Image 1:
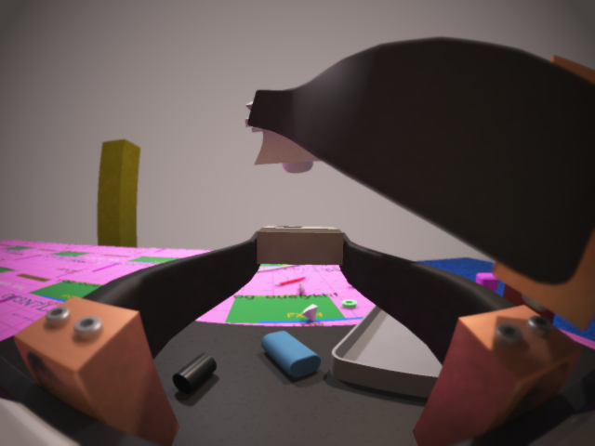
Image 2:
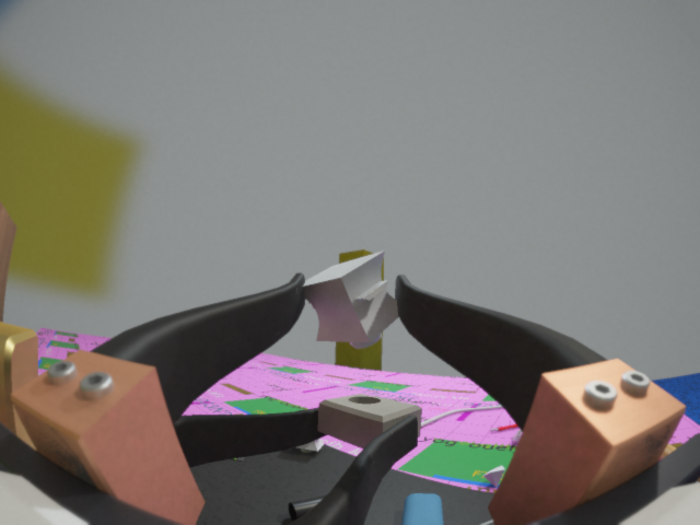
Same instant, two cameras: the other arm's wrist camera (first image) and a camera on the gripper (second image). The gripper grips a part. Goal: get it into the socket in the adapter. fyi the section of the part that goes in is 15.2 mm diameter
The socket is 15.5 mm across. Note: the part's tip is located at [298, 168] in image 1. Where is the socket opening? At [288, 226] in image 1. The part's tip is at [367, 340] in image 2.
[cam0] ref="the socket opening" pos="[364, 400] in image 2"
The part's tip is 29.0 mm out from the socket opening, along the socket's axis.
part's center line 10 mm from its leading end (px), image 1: [296, 148]
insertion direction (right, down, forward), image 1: [-0.02, 1.00, 0.02]
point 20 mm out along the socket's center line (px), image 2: [366, 358]
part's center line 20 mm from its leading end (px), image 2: [349, 301]
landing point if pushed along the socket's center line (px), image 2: [365, 403]
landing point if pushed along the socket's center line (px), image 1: [297, 227]

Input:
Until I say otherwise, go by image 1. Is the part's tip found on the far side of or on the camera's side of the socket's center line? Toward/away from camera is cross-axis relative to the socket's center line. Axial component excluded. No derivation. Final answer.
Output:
camera's side

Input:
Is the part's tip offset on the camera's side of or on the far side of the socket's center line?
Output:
camera's side

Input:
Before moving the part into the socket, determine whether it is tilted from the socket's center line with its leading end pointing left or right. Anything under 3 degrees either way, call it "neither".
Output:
right

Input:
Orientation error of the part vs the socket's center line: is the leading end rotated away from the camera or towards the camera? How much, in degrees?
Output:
31.9 degrees away

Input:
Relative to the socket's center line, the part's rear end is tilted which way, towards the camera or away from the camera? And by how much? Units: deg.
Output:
31.9 degrees towards

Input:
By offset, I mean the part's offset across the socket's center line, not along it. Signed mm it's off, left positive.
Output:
-4.1 mm

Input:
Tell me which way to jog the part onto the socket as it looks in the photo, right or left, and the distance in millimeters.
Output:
Left, 4.1 millimeters

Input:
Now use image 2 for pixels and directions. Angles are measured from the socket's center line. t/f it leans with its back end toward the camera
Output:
true

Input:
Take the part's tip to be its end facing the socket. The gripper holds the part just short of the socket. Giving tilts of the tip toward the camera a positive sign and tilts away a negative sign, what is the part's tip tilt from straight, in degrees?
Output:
-21.7°
